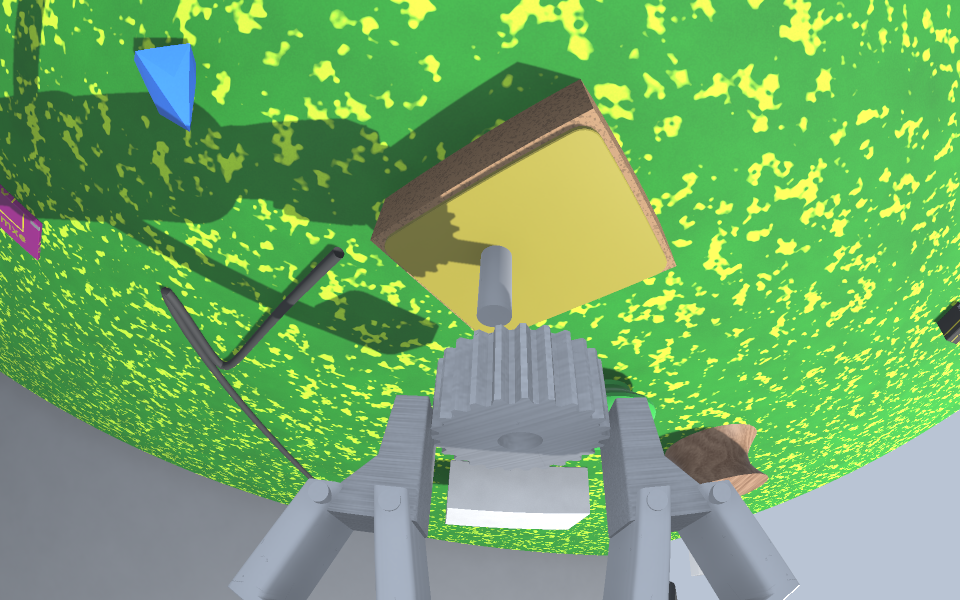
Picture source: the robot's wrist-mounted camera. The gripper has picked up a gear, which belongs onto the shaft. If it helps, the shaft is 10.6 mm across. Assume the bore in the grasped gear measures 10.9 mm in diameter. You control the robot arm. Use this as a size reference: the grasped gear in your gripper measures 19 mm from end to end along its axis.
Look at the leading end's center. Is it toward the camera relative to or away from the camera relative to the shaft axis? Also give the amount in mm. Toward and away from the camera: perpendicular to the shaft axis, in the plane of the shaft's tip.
toward, 3 mm
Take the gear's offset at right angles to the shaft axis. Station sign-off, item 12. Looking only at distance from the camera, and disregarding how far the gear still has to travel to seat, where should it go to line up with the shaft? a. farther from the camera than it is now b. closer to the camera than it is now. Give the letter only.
a
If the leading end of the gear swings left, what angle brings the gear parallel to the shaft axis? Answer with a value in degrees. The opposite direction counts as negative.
-1
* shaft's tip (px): (494, 316)
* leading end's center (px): (519, 374)
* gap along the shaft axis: 22 mm
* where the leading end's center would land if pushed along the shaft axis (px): (518, 310)
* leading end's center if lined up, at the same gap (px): (491, 379)
